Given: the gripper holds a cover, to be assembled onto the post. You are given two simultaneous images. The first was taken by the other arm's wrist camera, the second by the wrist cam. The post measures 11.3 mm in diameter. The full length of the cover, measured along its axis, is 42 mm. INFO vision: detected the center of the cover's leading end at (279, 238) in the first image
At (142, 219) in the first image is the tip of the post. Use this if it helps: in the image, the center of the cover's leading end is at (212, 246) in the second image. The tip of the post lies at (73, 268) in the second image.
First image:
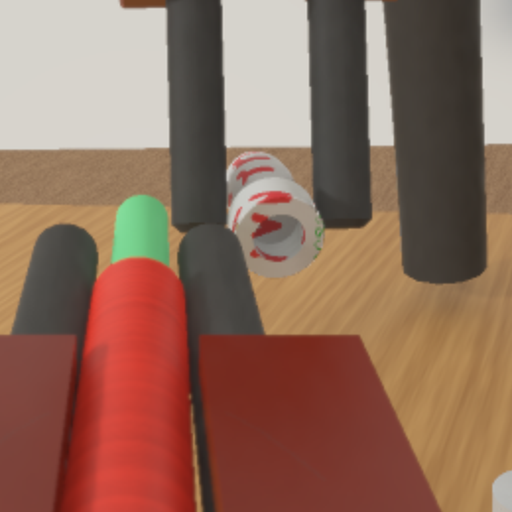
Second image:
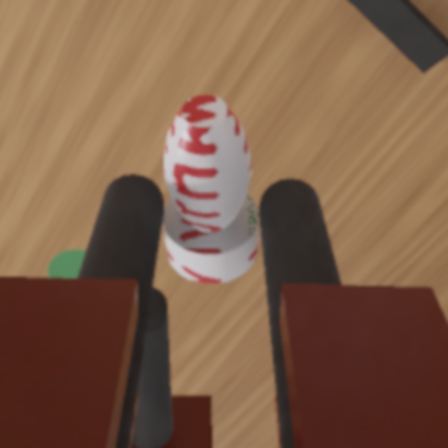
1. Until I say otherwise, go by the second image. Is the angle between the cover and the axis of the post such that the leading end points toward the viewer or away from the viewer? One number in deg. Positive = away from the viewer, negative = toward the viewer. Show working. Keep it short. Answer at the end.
Leading end at (212, 246)
30 mm back along its center line: (206, 154)
If it were straight, that would be at (217, 146)
The difference has a component of 6.9 px toward the viewer
At about 3.48 px/mm, that's 6.9 / 3.48 = 2.0 mm
Its tail end leans asin(2.0 / 30) = 4° that way, so its leading end points away from the viewer
Final answer: 4
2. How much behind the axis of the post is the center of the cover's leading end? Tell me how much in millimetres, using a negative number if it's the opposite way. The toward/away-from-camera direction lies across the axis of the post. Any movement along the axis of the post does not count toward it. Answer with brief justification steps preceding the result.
The second image: leading end at (212, 246), post at (73, 268)
The first image: leading end at (279, 238), post at (142, 219)
Let g be the gap along the axis, d the offset away from the second image's camera, and s the offset to the right in the second image
s ≈ 30.4 mm
In the second image it looks 0.8 mm out along the axis: 0.65 g + 0.76 d - 0.09 s = 0.8
In the first image it looks -2.7 mm out along the axis: 0.35 g - 0.94 d - 0.02 s = -2.7
Solving: g = 2.0 mm, d = 3.0 mm
Final answer: 3.0
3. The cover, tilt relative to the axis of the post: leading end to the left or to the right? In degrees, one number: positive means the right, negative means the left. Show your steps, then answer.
Leading end at (212, 246)
30 mm back along its center line: (206, 154)
If it were straight, that would be at (217, 146)
The difference has a component of 11.4 px to the left
At about 5.08 px/mm, that's 11.4 / 5.08 = 2.2 mm
Its tail end leans asin(2.2 / 30) = 4° that way, so its leading end points to the right
Final answer: 4
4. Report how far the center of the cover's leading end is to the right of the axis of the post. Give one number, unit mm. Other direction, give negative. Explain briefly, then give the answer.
Leading end at (212, 246), post at (73, 268)
Gap along the axis ≈ 2.1 mm
Pushed straight on, it lands at (212, 253)
Its miss has a component of 138.7 px to the right
Scale that way ≈ 4.56 px/mm
Offset = 138.7 / 4.56 = 30.4 mm
Final answer: 30.4
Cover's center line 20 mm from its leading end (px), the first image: (264, 202)
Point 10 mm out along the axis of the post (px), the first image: (142, 204)
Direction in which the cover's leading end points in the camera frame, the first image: [0.05, 0.45, -0.89]
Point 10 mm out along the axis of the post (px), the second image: (70, 237)
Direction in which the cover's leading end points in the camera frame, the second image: [0.03, 0.62, 0.78]
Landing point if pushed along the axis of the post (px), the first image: (280, 241)
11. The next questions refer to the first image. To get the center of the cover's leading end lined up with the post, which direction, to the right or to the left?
Left
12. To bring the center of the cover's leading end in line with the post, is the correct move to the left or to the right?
Left
